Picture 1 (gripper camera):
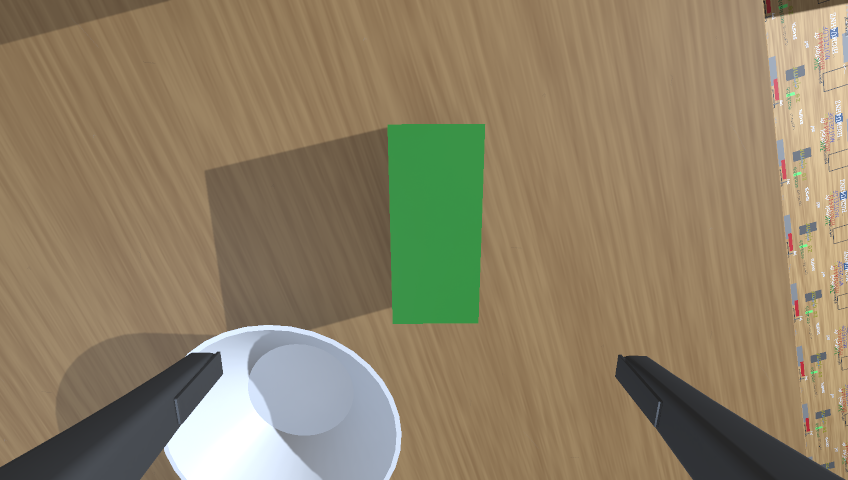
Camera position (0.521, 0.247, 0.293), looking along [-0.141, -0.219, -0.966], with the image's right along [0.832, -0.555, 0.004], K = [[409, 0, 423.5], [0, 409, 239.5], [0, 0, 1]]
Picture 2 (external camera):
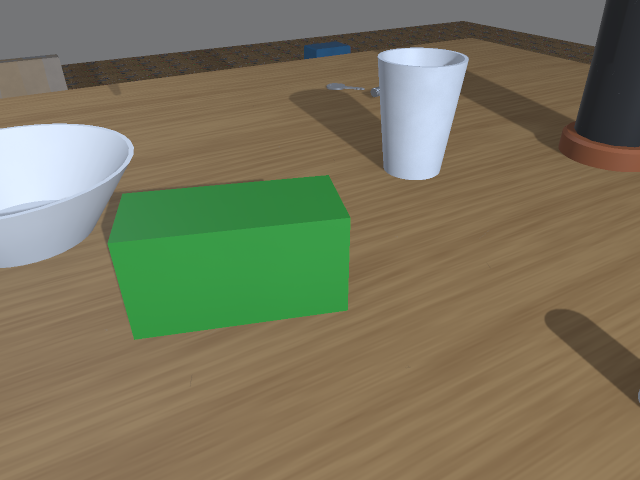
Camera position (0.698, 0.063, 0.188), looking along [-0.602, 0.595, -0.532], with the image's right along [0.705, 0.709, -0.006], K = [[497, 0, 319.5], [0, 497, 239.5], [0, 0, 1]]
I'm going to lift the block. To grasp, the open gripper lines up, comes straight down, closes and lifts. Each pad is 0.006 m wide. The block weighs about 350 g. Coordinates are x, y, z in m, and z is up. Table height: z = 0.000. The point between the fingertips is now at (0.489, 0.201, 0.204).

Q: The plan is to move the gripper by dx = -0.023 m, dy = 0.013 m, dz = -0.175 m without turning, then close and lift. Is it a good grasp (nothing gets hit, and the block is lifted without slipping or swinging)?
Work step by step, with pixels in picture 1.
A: Open fingertips: (308, 219) and (455, 220)
Their height above the table: 0.029 m
Way in: a finger hits the block at (459, 227).
Answer: No

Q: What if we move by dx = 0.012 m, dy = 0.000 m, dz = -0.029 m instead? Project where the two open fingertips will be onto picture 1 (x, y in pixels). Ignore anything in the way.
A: (296, 291) and (610, 294)

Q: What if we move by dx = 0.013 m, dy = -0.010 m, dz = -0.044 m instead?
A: (328, 298) and (604, 300)
